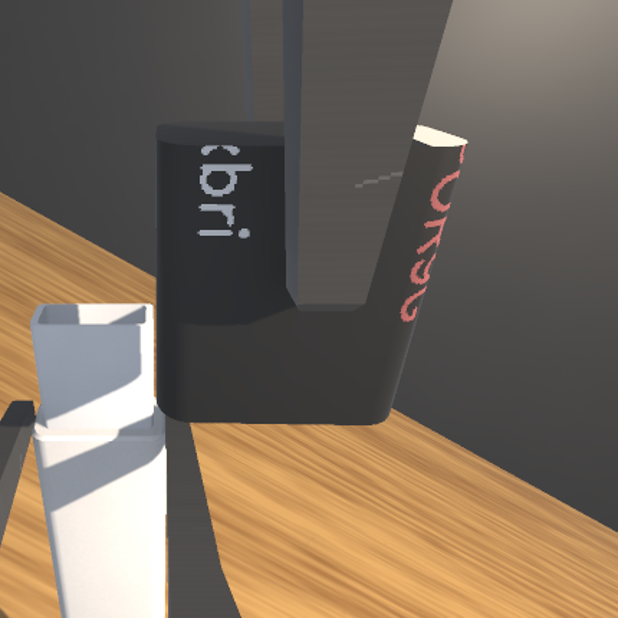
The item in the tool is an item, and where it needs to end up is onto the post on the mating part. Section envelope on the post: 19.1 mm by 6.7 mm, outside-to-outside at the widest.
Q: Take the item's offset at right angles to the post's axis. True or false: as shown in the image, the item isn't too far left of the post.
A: True
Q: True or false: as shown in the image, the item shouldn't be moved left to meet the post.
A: False
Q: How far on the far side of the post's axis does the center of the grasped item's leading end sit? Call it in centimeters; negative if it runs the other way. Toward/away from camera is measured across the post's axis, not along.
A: -2.32
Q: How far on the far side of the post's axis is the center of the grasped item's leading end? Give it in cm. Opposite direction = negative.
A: -2.32
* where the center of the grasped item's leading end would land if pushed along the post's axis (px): (262, 421)
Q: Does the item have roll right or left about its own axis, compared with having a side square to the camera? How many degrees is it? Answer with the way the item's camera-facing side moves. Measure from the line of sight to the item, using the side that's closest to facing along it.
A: right, 15°
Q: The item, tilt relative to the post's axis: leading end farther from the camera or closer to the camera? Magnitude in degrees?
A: 0°
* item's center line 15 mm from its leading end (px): (282, 263)
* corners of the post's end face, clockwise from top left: (38, 303), (153, 303), (153, 325), (28, 325)
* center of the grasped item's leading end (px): (266, 386)
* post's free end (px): (93, 314)
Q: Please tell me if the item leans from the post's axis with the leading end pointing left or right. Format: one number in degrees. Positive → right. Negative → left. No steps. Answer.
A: 0
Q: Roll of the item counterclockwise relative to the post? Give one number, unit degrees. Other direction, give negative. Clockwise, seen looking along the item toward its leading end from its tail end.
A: -1
